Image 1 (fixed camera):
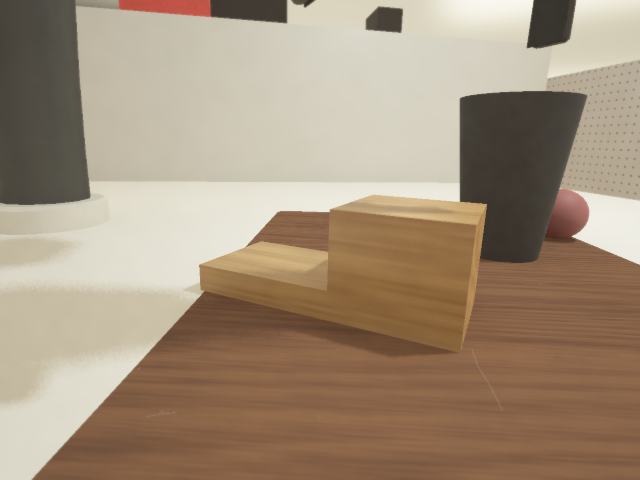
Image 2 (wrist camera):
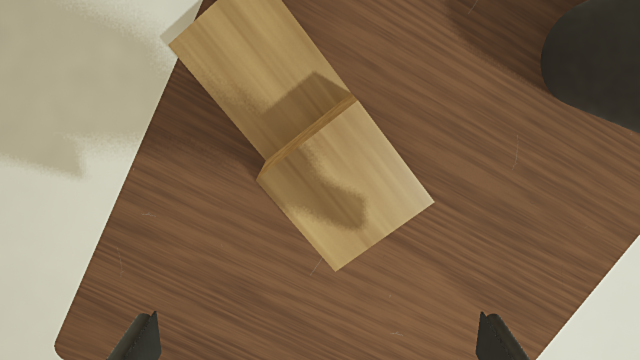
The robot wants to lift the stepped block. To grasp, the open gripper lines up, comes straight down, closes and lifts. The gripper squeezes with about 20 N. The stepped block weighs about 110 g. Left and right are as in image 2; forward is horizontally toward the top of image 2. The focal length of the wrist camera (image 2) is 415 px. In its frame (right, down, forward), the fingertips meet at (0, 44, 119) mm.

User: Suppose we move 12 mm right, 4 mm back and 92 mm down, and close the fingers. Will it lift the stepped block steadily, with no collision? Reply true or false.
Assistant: false

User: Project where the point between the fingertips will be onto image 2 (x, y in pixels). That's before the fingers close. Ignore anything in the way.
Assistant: (342, 223)

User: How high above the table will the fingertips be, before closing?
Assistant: 16 mm

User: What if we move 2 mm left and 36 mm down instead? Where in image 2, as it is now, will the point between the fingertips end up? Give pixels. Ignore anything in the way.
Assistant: (314, 270)

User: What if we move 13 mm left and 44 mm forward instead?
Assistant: (269, 185)
